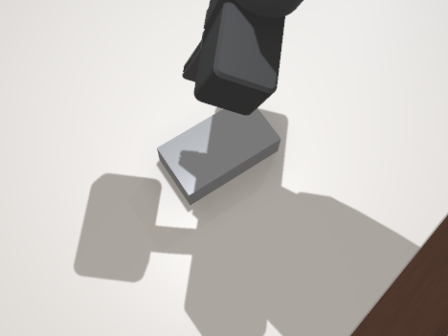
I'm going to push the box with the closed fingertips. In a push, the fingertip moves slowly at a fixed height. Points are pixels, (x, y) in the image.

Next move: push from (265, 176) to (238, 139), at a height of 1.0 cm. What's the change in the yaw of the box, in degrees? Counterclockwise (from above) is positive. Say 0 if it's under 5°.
30
